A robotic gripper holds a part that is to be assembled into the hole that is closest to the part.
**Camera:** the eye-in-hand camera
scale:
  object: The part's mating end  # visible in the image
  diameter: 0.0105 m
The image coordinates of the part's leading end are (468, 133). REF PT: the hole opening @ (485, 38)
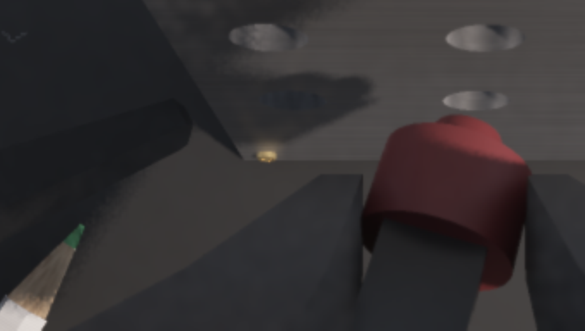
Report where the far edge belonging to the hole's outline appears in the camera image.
(485, 51)
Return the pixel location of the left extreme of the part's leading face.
(435, 126)
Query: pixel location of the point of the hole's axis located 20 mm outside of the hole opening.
(488, 173)
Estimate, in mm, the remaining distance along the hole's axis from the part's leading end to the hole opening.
13.5 mm
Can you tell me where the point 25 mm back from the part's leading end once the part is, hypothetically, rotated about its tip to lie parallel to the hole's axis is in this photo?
(470, 315)
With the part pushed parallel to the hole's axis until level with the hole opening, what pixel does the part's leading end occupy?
(466, 46)
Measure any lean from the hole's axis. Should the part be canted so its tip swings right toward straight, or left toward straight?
Left
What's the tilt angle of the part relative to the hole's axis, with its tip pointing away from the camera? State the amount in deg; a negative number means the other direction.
16
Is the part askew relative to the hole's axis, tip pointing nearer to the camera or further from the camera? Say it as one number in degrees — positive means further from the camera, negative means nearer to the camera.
16
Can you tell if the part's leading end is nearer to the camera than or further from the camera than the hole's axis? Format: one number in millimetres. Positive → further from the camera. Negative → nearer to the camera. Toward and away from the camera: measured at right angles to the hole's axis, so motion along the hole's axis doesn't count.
3.3
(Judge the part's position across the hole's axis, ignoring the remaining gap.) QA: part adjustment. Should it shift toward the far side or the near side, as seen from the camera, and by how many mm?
Near side, 3.3 mm
